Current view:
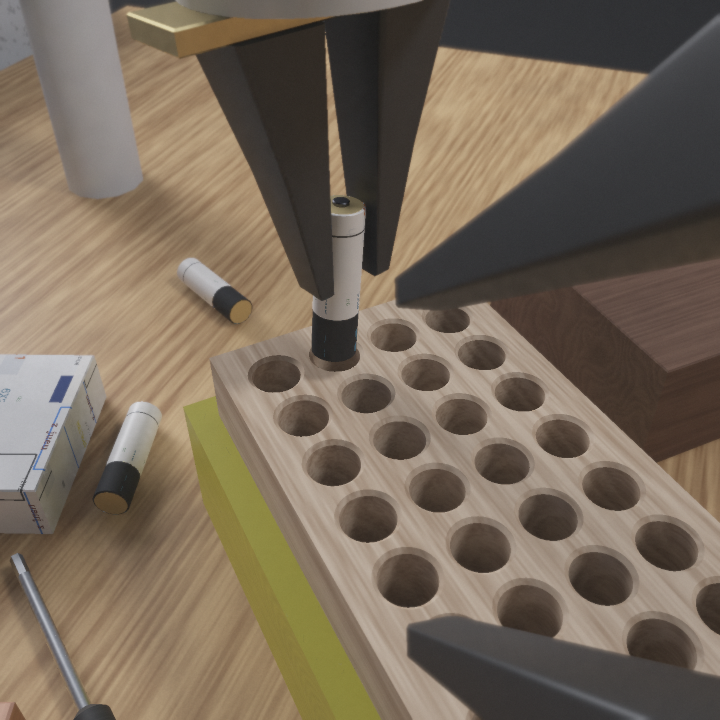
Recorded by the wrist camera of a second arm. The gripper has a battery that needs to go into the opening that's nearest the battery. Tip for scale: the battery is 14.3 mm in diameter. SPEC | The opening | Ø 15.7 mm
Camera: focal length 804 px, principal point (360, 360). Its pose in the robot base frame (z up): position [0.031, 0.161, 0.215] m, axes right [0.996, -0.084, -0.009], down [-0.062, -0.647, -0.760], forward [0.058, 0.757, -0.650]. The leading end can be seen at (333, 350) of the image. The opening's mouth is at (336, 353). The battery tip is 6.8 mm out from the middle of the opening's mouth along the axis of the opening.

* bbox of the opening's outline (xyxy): [312, 338, 360, 369]
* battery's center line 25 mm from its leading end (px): (337, 281)
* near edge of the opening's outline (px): (337, 369)
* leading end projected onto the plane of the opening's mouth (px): (334, 365)
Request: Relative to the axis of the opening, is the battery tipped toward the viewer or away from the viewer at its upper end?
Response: away
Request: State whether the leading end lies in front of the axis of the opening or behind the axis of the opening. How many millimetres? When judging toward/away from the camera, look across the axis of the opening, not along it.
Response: 6 mm in front
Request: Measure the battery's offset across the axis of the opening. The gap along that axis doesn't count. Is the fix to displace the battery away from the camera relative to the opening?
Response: Yes
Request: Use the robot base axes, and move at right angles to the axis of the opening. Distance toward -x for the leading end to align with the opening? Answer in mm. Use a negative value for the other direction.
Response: -1
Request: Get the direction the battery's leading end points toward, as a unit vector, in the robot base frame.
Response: [-0.08, -0.09, -0.99]
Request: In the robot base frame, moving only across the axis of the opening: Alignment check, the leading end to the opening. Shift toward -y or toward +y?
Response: +y
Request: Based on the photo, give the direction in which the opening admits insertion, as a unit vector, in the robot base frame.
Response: [0.00, 0.00, -1.00]
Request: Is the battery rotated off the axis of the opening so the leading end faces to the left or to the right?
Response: left
